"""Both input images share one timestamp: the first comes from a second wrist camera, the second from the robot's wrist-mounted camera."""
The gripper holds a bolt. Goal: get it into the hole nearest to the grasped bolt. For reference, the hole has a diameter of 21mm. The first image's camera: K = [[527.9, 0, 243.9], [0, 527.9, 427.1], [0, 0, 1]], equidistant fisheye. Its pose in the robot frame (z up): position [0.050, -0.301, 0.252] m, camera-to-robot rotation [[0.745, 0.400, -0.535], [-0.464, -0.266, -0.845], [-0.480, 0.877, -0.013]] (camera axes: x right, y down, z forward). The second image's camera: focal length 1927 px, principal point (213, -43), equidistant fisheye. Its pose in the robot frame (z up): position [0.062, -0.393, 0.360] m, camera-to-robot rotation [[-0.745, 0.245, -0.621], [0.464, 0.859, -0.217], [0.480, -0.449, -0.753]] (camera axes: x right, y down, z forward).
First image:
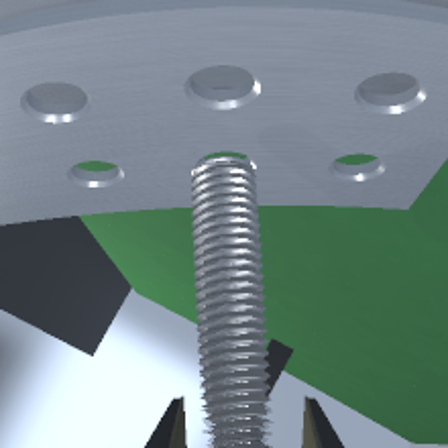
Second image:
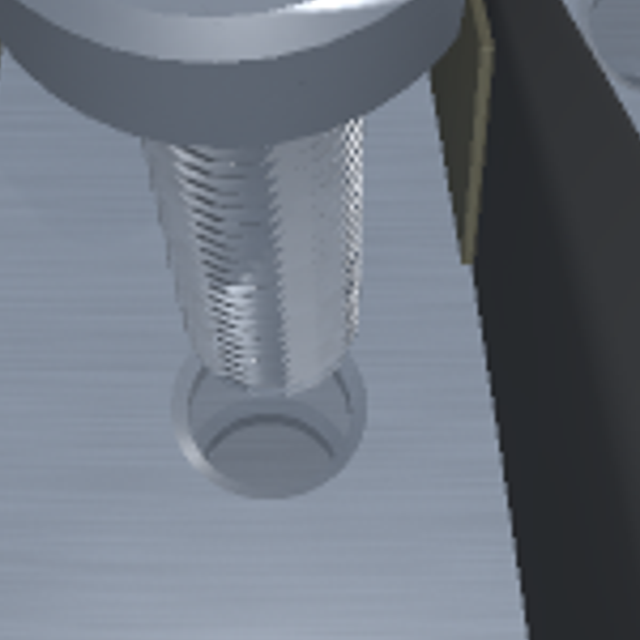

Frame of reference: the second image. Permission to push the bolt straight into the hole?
Yes. It's lined up and straight, so guide it straight in.
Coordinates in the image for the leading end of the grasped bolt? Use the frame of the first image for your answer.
(222, 171)
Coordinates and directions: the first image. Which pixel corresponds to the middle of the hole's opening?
(222, 88)
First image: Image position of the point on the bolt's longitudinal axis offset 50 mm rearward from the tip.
(231, 328)
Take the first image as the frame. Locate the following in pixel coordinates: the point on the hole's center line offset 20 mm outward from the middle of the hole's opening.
(223, 137)
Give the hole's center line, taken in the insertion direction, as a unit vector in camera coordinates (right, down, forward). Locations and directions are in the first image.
[-0.03, -1.00, 0.01]
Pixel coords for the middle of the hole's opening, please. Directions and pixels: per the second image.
(269, 405)
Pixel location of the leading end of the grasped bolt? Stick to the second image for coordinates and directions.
(271, 314)
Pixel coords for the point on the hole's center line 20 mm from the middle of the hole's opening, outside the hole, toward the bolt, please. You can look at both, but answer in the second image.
(269, 353)
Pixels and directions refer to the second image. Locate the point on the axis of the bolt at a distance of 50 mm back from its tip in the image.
(253, 129)
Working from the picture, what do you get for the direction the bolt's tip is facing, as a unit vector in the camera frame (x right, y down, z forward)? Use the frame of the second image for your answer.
[0.06, 0.49, 0.87]
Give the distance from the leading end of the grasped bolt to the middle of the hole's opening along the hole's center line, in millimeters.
32 mm
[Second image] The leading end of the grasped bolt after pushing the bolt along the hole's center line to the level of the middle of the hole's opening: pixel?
(271, 403)
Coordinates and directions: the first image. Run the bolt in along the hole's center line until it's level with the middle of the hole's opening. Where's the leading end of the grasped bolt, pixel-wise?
(221, 88)
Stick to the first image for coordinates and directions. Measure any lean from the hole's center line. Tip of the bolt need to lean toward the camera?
Yes
